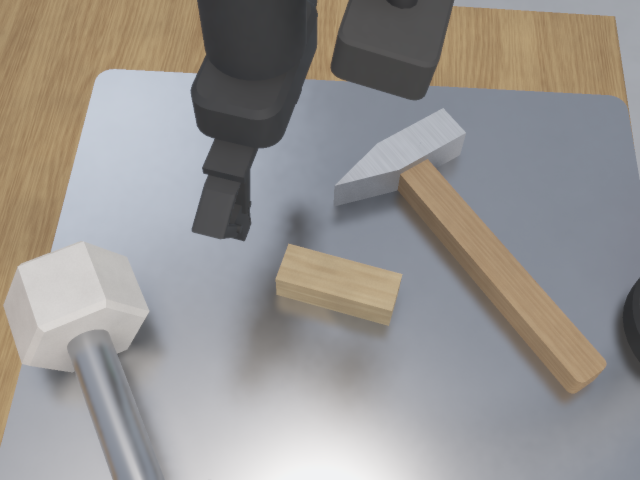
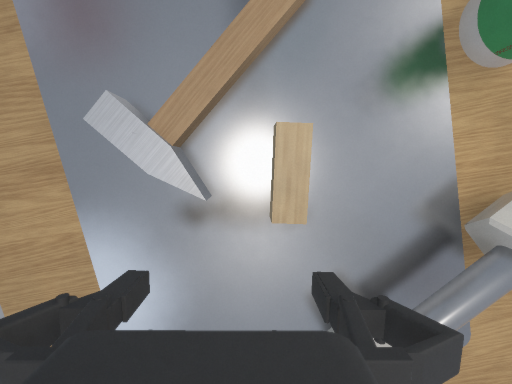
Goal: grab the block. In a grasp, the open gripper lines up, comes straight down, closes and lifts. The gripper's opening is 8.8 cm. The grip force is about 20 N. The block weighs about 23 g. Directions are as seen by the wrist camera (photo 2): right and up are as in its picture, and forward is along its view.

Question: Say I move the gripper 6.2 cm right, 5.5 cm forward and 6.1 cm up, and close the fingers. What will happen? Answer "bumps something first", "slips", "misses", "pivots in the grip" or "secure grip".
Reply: secure grip

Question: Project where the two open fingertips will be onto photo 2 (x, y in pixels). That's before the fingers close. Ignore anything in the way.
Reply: [261, 175] and [374, 177]
